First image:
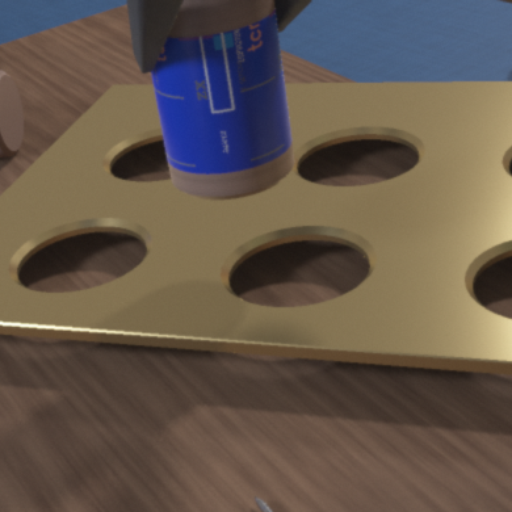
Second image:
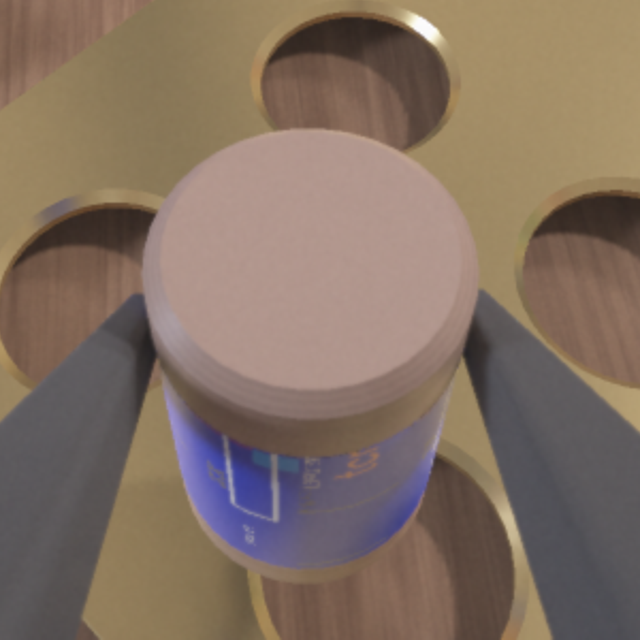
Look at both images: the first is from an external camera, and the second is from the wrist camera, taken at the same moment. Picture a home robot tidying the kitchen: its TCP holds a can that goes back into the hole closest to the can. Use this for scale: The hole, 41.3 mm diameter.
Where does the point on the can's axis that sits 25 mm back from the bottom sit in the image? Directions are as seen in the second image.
(307, 384)

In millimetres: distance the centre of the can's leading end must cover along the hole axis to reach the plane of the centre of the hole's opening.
31 mm

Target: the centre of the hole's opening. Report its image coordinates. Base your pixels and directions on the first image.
(297, 264)

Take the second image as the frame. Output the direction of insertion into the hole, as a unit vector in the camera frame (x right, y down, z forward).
[0.01, 0.59, 0.81]

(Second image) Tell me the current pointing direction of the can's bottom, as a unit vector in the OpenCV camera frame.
[-0.01, 0.62, 0.78]

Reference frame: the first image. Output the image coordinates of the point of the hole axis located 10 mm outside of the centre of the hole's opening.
(293, 234)

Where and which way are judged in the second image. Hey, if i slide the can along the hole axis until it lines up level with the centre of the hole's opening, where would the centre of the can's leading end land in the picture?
(306, 524)

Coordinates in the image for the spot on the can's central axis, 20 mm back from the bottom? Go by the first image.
(222, 107)

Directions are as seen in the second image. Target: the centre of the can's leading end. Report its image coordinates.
(305, 461)

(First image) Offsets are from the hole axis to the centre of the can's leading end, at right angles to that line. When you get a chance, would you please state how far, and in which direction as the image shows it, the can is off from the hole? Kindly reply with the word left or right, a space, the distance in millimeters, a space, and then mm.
left 14 mm

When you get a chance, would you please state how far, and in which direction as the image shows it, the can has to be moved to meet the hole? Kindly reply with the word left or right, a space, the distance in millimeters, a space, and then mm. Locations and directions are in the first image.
right 14 mm

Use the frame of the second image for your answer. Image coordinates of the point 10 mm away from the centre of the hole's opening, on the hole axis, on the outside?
(391, 543)

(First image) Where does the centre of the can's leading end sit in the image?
(233, 176)

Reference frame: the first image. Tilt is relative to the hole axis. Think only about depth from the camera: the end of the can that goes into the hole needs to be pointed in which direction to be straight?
Away from the camera

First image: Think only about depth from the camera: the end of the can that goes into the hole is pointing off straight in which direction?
Toward the camera

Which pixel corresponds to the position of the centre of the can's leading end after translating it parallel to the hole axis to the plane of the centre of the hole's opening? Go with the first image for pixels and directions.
(249, 270)

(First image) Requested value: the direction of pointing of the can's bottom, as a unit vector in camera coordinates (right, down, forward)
[0.15, 0.86, 0.50]

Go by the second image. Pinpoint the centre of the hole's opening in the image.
(387, 560)

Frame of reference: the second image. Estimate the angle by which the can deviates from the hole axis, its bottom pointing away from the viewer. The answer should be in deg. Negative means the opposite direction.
-2
